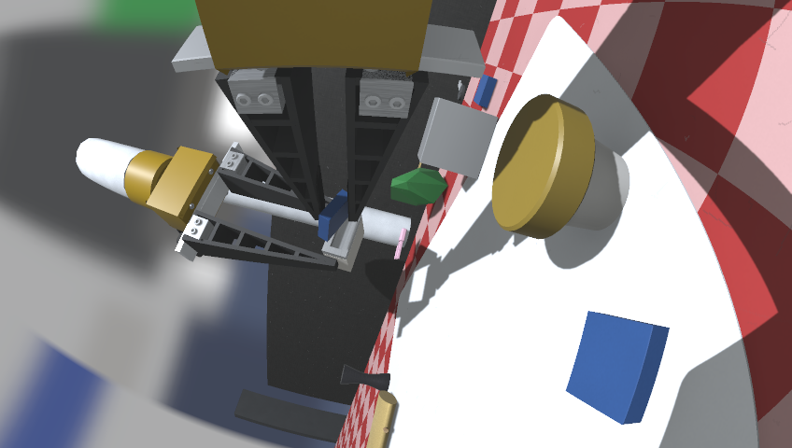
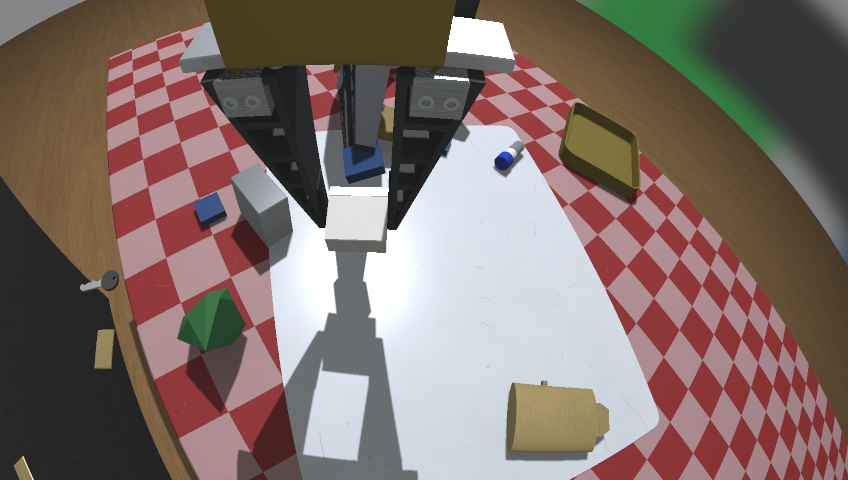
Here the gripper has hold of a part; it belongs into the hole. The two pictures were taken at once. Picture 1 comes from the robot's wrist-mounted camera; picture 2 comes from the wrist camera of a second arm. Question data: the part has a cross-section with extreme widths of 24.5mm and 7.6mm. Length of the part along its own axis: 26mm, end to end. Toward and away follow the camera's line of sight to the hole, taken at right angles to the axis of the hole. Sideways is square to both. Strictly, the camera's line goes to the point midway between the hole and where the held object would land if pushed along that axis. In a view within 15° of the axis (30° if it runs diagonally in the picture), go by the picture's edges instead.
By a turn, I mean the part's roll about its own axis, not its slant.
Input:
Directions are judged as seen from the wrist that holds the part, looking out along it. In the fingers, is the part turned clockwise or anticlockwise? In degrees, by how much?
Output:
clockwise, 30 degrees

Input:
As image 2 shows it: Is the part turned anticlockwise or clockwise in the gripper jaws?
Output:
anticlockwise

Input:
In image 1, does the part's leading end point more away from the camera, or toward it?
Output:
away
